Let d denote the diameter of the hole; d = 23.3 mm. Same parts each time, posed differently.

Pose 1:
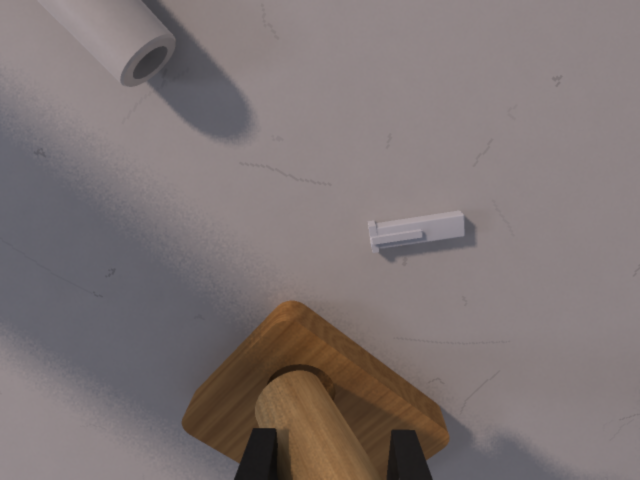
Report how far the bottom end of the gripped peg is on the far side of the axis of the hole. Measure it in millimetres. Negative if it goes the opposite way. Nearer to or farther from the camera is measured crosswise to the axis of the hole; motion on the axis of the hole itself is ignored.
-1
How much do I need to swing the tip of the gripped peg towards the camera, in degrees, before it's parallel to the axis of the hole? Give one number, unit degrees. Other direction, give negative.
5
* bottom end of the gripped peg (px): (289, 400)
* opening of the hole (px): (300, 391)
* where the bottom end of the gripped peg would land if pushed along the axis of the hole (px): (291, 388)

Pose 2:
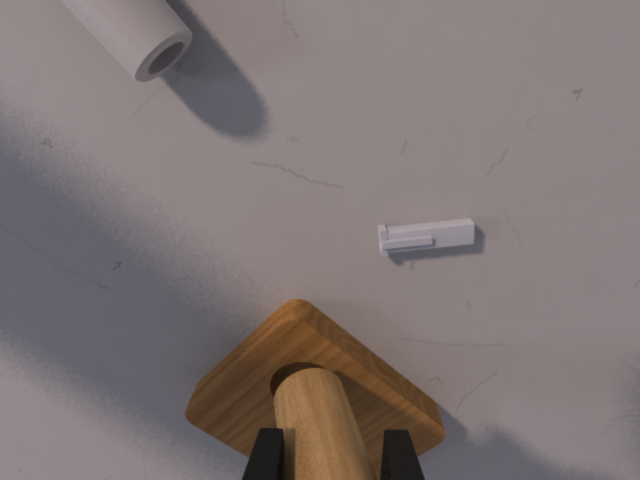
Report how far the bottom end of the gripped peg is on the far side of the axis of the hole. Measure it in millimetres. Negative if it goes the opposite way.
-3
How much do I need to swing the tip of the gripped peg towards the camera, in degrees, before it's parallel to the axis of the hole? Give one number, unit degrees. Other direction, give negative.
5
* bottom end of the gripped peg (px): (309, 396)
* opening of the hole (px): (303, 387)
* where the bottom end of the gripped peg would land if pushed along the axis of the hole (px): (310, 382)

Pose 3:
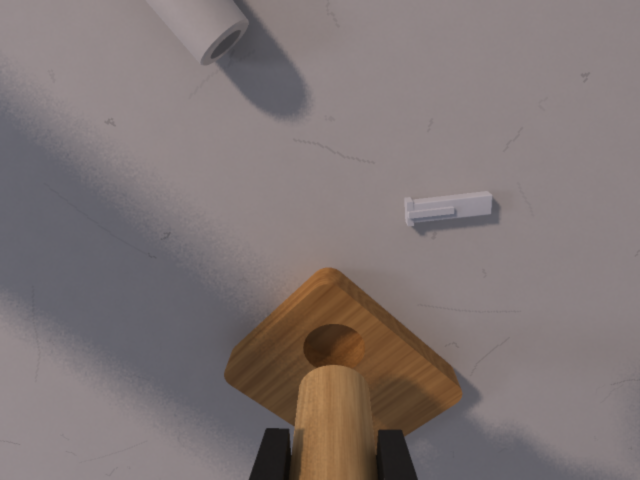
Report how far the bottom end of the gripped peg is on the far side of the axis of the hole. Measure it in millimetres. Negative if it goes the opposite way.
0
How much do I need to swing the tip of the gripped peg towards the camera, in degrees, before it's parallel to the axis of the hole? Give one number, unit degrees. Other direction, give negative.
0
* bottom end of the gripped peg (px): (333, 391)
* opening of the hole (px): (334, 349)
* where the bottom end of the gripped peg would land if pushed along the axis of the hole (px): (334, 349)

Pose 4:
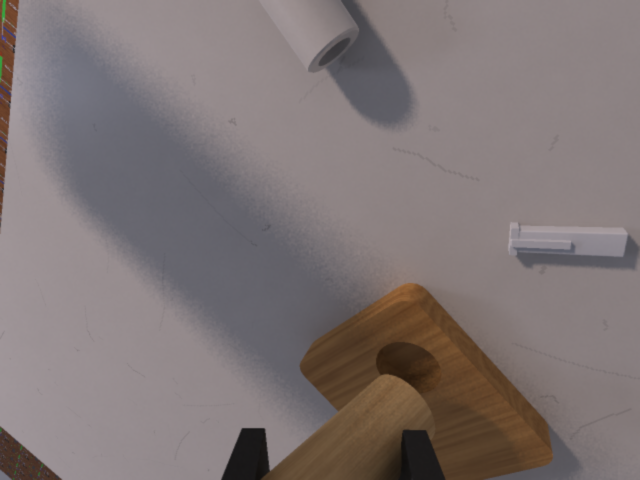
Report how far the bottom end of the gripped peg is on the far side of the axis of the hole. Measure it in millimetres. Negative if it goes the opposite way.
-3
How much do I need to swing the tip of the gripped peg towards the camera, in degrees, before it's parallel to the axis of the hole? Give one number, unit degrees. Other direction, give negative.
-3
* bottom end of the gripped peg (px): (402, 408)
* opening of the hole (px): (407, 368)
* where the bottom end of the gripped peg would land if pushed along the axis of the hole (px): (413, 363)

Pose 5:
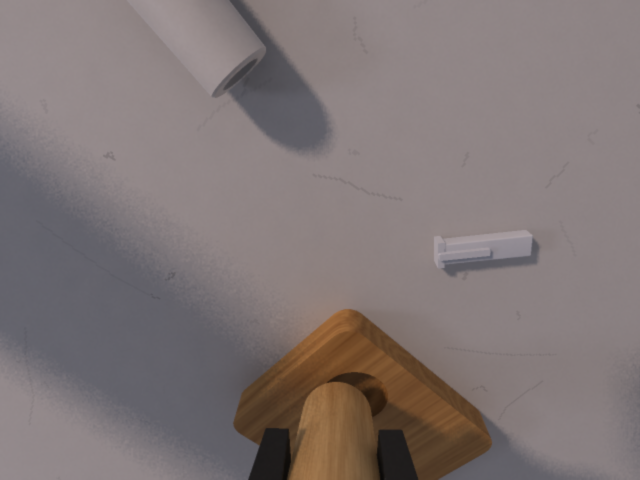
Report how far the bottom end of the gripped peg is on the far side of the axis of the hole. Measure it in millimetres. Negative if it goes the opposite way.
1
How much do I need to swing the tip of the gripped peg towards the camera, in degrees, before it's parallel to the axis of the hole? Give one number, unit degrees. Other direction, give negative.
21
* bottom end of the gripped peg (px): (336, 415)
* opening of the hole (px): (354, 397)
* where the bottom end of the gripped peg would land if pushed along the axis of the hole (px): (336, 400)

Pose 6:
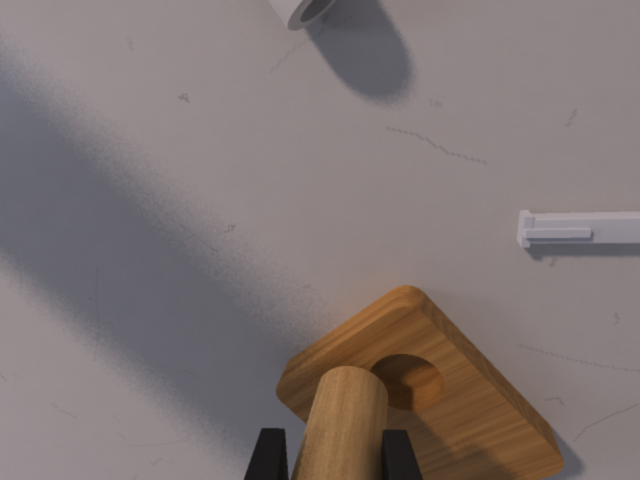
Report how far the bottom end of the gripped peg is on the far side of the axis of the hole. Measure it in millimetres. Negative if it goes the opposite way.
7
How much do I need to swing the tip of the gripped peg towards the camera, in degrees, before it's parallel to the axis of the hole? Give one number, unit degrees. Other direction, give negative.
0
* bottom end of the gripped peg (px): (352, 393)
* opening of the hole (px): (405, 383)
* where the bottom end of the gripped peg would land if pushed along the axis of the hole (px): (353, 390)

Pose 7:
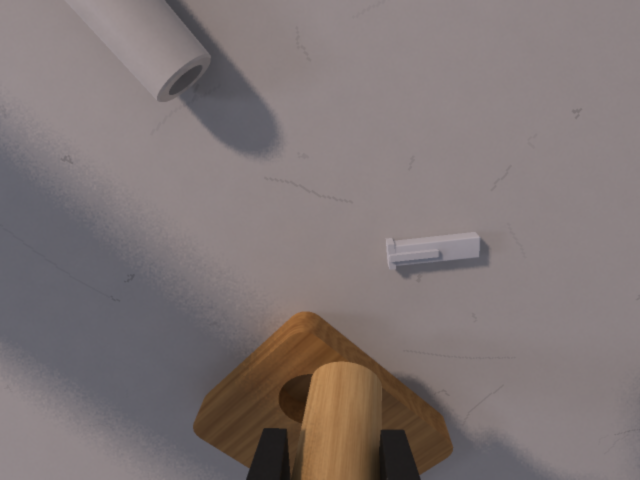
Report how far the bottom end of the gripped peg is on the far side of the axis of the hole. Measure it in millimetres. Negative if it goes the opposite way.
-11
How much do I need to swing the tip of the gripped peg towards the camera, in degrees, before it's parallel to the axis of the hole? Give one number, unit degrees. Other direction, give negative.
-10
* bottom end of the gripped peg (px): (346, 385)
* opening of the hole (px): (312, 400)
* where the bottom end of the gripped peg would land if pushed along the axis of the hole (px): (345, 375)

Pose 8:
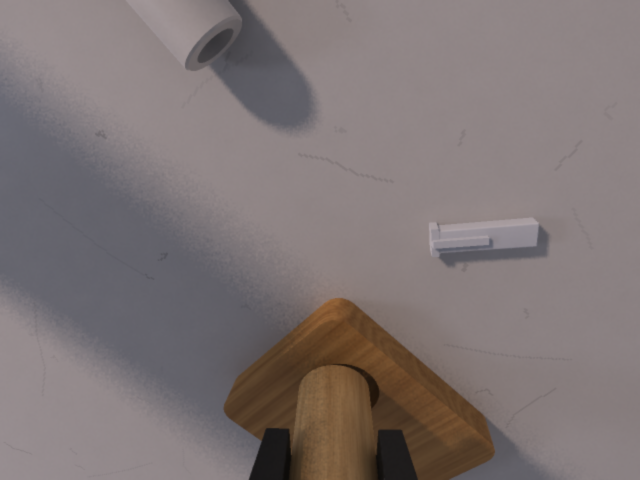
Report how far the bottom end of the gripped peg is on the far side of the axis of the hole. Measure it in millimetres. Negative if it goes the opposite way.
0
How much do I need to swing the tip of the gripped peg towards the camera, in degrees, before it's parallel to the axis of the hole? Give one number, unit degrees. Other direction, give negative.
1
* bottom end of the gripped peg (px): (333, 391)
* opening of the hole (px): (343, 390)
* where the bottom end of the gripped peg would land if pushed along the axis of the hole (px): (334, 388)
